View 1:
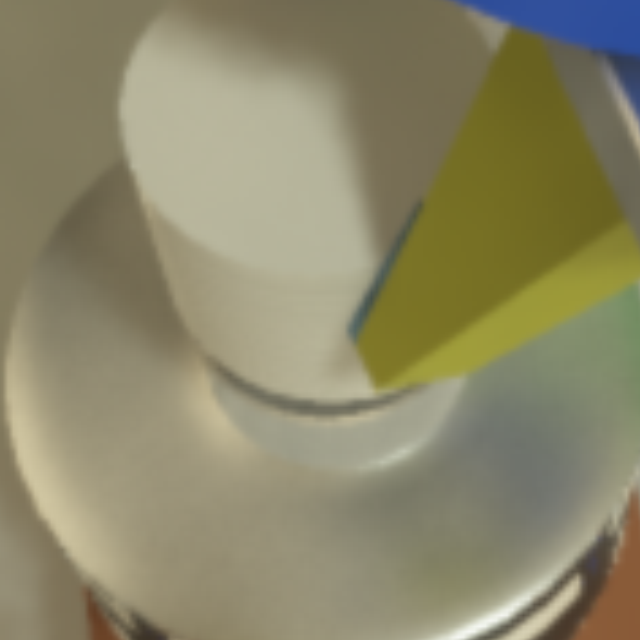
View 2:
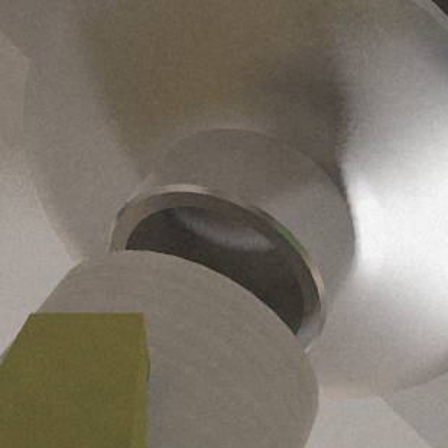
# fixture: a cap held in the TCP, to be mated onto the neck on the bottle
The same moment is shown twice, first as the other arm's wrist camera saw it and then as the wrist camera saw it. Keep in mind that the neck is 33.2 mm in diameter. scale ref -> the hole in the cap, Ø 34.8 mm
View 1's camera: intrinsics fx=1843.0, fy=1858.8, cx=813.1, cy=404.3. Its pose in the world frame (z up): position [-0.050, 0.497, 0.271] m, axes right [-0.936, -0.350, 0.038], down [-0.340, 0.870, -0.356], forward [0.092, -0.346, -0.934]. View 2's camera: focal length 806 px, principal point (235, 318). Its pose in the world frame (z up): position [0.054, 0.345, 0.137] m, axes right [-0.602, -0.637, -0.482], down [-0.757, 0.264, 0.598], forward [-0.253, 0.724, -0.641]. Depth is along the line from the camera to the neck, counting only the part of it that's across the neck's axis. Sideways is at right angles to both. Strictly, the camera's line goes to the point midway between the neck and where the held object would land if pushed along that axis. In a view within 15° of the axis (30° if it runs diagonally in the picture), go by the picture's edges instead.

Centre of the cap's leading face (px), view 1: (337, 252)
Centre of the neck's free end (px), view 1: (330, 296)
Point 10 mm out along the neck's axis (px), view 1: (324, 258)
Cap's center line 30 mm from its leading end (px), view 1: (318, 111)
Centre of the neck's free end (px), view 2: (211, 287)
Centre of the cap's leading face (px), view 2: (181, 365)
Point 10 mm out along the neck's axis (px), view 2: (182, 335)
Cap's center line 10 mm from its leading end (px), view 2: (148, 421)
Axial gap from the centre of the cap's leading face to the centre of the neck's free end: 13.6 mm
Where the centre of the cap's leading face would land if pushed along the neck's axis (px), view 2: (220, 298)
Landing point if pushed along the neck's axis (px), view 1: (344, 303)
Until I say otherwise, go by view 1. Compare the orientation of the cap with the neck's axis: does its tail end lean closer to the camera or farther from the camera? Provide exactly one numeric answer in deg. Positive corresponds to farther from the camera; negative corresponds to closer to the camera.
0
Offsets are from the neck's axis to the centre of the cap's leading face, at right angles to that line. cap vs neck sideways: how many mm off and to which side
1.6 mm, right
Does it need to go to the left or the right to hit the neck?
left
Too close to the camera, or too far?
Too close.
